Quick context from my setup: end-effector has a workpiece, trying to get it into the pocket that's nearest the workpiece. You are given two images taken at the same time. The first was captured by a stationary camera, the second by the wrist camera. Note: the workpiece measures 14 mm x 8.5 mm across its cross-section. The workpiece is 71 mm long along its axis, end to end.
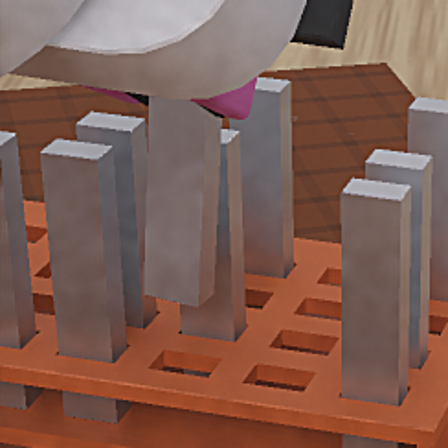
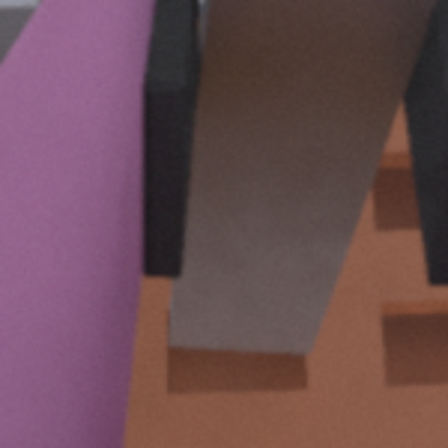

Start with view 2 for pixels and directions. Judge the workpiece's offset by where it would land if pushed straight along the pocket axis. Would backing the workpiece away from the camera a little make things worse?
No
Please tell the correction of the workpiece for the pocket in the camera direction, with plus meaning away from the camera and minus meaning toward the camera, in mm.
+1.9 mm
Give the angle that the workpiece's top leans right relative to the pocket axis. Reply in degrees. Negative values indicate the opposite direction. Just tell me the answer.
3.5
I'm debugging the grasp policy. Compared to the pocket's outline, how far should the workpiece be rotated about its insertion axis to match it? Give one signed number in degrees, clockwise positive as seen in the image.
-3.8°
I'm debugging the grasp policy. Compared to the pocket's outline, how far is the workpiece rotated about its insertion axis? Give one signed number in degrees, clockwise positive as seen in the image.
3.8°
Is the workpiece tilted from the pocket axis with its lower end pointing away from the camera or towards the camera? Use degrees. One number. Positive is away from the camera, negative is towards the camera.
-3.2
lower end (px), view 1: (179, 294)
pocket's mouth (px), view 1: (185, 363)
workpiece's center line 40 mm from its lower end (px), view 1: (184, 137)
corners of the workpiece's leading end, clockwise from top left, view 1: (143, 294), (160, 281), (213, 294), (198, 308)
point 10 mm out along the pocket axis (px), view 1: (183, 327)
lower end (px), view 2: (241, 310)
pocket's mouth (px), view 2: (236, 349)
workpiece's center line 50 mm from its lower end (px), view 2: (297, 58)
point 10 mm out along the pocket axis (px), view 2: (237, 322)
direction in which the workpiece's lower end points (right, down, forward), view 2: [-0.10, 0.51, 0.85]
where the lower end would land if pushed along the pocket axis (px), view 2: (237, 366)
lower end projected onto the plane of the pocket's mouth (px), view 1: (182, 367)
